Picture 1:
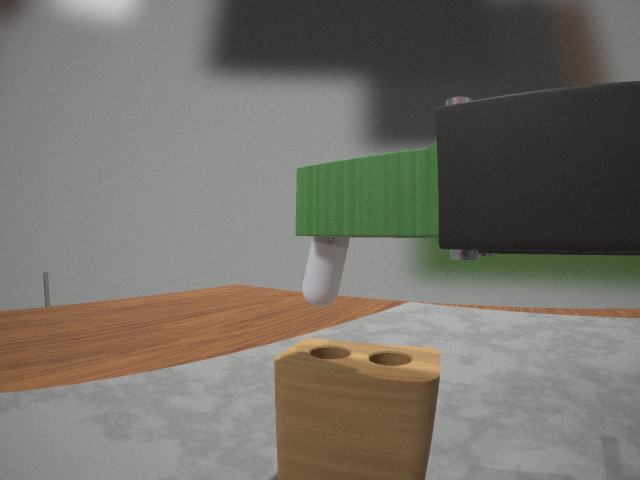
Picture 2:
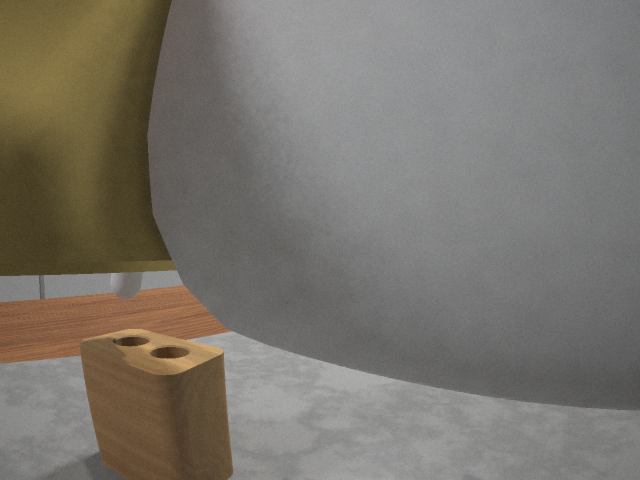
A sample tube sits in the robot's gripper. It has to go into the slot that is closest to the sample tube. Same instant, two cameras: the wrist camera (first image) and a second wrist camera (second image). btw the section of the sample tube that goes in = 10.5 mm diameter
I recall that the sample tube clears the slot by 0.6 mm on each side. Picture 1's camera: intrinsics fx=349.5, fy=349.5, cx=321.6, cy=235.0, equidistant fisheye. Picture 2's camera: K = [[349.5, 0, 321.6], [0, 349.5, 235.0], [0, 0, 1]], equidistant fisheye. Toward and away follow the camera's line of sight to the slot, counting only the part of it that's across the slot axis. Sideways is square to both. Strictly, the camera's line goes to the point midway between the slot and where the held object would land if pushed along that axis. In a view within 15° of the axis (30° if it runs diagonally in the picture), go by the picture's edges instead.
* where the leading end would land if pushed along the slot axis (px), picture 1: (316, 348)
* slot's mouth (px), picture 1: (330, 351)
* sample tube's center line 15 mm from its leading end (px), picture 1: (327, 255)
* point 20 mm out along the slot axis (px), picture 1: (331, 282)

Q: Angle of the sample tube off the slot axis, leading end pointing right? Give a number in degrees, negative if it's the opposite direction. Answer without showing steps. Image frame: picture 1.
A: -10.9

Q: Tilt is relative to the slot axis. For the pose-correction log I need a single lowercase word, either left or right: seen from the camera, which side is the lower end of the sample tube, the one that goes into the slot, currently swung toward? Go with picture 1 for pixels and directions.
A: left

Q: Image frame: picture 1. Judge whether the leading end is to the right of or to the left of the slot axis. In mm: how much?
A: left, 3.9 mm

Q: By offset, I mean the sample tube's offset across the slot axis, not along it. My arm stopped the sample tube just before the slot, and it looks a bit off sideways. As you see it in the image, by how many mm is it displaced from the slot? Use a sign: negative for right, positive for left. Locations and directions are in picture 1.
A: +3.9 mm
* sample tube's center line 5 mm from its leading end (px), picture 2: (125, 283)
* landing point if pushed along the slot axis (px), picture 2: (126, 336)
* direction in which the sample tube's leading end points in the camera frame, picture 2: [-0.20, 0.98, -0.04]
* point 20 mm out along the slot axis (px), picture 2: (128, 278)
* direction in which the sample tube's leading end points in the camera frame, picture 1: [-0.20, 0.98, -0.04]
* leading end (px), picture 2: (123, 298)
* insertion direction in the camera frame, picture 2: [-0.01, 1.00, -0.01]
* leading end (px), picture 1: (317, 306)
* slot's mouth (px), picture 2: (131, 340)

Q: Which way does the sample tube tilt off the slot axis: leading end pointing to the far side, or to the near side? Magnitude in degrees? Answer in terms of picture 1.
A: near side, 1.8°

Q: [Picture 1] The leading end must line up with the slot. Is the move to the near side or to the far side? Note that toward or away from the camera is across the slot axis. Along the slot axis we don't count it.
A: near side

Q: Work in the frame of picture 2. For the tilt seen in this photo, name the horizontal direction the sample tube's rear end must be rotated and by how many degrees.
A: Left, 10.1°
